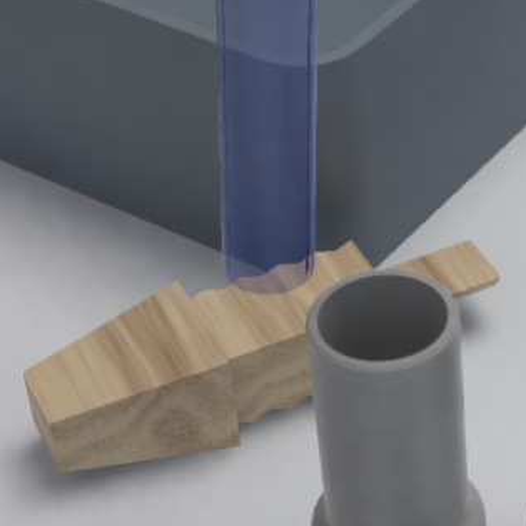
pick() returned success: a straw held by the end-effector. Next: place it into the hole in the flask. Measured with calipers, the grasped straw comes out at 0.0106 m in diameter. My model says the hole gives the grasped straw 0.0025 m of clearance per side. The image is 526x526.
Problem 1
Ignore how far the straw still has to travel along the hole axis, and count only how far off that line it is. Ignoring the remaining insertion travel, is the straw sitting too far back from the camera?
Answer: Yes.
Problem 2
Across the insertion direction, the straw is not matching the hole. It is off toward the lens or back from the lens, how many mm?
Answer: Back from the lens, 2.9 mm.
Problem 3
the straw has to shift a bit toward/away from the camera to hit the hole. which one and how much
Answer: toward, 2.9 mm
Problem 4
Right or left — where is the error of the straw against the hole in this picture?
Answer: Left
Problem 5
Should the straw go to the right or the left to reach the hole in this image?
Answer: The right
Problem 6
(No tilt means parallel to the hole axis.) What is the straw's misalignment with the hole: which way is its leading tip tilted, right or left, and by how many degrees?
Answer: Left, 5 degrees
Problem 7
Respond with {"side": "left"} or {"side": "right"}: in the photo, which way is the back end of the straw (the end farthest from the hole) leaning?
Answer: {"side": "right"}
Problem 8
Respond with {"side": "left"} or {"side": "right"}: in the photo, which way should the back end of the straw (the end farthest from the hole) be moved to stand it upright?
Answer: {"side": "left"}
